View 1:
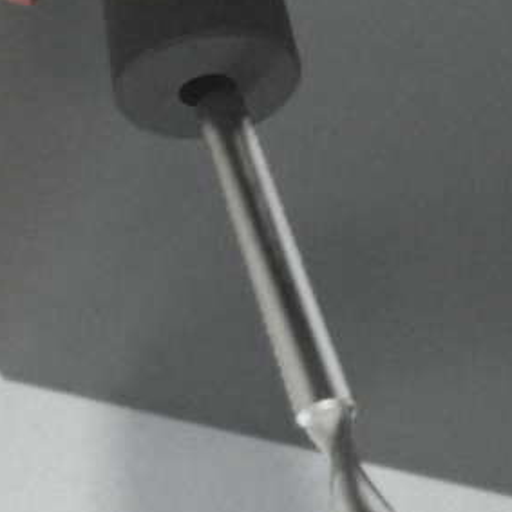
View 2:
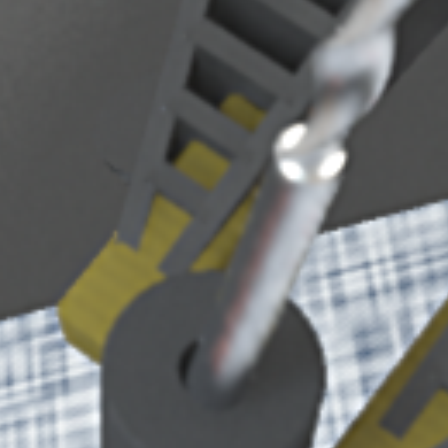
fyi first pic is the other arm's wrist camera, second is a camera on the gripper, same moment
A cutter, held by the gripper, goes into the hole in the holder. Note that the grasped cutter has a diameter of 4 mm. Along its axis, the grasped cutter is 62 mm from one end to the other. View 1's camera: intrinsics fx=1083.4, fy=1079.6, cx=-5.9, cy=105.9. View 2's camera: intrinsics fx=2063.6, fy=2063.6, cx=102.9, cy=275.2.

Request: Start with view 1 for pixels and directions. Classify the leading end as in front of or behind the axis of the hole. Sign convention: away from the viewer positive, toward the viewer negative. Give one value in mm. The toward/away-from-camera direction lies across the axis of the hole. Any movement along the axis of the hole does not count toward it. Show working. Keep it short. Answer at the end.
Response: View 1: leading end at (217, 102), hole at (207, 90)
View 2: leading end at (214, 386), hole at (213, 368)
Let g be the gap along the axis, d the offset away from view 1's camera, and s the offset to the right in view 1
s ≈ 0.6 mm
In view 1 it looks 1.1 mm out along the axis: 0.83 g + 0.56 d = 1.1
In view 2 it looks -1.2 mm out along the axis: 0.41 g - 0.88 d - 0.25 s = -1.2
Solving: g = 0.4 mm, d = 1.4 mm
So: 1.4
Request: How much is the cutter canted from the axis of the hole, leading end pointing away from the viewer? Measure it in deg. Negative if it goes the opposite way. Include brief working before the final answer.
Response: If it were straight, the cutter would be seen about 57° from end-on
It's seen about 50° from end-on
Its back end leans 57 - 50 = 7° toward the viewer, so its leading end points away from the viewer
So: 7
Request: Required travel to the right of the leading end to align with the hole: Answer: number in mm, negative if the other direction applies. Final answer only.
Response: -0.6
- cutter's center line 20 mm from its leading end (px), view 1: (291, 311)
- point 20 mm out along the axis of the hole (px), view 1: (251, 321)
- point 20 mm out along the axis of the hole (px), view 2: (229, 227)
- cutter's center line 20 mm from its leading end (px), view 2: (281, 228)
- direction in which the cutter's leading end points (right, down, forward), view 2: [-0.14, 0.50, 0.85]
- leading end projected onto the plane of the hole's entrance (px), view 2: (214, 389)
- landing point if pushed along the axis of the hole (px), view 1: (217, 98)
